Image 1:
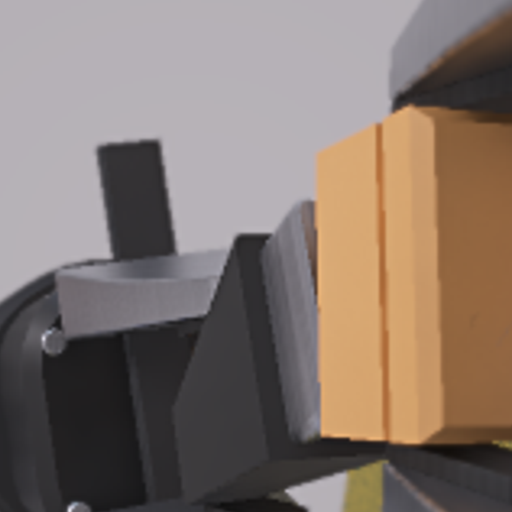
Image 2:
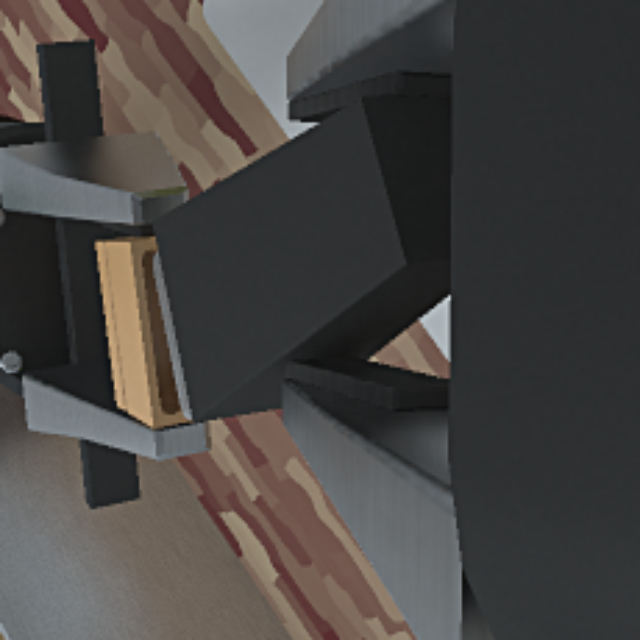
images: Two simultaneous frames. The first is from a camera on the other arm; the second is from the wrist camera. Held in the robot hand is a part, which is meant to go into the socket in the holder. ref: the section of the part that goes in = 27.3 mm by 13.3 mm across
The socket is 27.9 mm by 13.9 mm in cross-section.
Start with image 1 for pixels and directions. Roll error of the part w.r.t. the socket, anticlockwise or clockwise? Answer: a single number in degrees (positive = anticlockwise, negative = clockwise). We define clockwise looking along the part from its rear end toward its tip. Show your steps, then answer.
Across its tip, its midline runs from (346, 202) to (386, 401)
Matched to the socket, that would run from (349, 202) to (383, 401)
So it's rolled about 2° clockwise
Answer: -2
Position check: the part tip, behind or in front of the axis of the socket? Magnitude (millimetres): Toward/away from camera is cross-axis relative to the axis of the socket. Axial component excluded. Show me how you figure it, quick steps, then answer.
Image 1: tip at (365, 298), socket at (388, 294)
Image 2: tip at (203, 331), socket at (190, 327)
Let g be the gap along the axis, d the offset away from image 1's camera, and s the offset downward in image 1
s ≈ 0.0 mm
In image 1 it looks 2.7 mm out along the axis: 0.45 g - 0.89 d = 2.7
In image 2 it looks 2.2 mm out along the axis: 0.36 g + 0.91 d - 0.21 s = 2.2
Solving: g = 6.0 mm, d = 0.0 mm
Answer: 0.0 mm
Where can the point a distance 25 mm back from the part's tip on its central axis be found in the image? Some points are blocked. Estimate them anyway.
(295, 368)
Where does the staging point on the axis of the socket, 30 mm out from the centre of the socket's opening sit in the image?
(290, 312)
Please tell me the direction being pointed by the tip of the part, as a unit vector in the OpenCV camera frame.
[0.25, -0.40, -0.88]
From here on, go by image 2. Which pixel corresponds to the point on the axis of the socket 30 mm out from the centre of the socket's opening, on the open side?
(265, 347)
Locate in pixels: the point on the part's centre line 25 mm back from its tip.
(260, 291)
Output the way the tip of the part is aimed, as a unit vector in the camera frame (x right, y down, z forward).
[-0.24, 0.31, 0.92]
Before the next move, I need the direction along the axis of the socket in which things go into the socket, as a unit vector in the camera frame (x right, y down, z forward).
[-0.27, 0.00, 0.96]
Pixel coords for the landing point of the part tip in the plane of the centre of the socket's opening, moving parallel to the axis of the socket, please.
(190, 327)
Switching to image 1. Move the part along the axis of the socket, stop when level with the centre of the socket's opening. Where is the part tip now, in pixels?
(389, 293)
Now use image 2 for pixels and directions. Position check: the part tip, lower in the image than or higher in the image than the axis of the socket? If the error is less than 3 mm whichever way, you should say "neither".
neither
